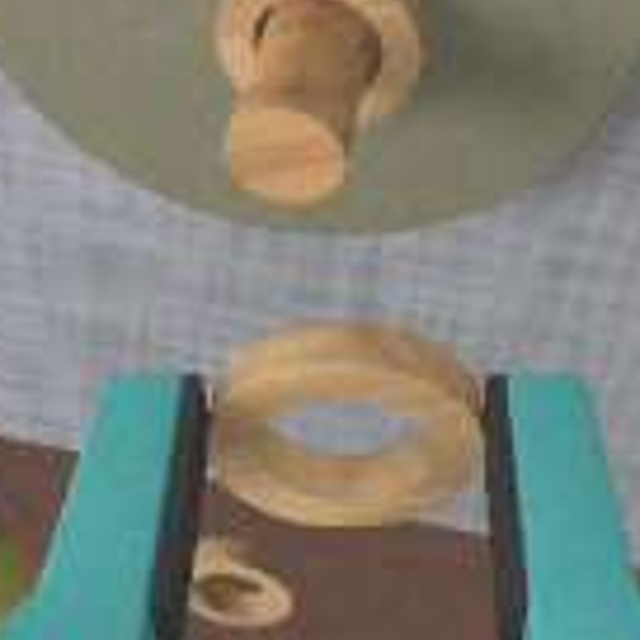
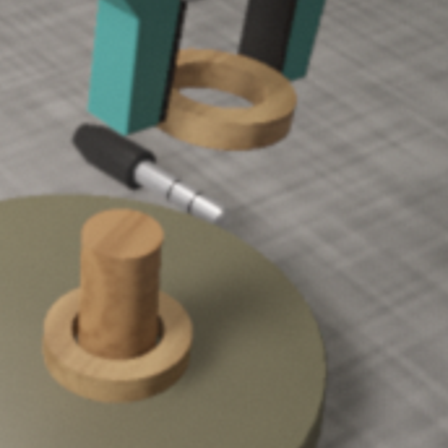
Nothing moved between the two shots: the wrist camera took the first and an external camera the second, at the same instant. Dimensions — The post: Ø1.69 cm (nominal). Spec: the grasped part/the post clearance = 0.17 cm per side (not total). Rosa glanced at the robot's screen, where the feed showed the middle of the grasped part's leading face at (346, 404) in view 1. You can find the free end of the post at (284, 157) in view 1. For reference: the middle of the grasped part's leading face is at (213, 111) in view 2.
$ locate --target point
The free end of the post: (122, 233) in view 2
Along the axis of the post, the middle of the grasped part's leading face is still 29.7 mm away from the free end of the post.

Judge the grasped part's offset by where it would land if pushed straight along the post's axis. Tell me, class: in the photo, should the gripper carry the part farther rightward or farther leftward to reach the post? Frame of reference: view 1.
It should carry it farther leftward.
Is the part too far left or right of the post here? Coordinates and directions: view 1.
right
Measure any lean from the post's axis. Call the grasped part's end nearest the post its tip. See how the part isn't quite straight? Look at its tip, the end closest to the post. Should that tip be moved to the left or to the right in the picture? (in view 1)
Right
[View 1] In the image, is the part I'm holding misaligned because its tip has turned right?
No
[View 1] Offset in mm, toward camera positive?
-8.4 mm
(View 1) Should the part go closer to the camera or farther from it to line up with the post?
Closer
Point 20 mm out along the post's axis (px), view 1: (250, 267)
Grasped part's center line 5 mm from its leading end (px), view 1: (345, 442)
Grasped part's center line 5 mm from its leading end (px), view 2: (218, 89)
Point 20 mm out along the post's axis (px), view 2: (126, 152)
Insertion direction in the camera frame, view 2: [-0.05, 0.92, 0.39]
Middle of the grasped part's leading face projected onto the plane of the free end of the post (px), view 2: (205, 232)
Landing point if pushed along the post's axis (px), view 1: (380, 226)
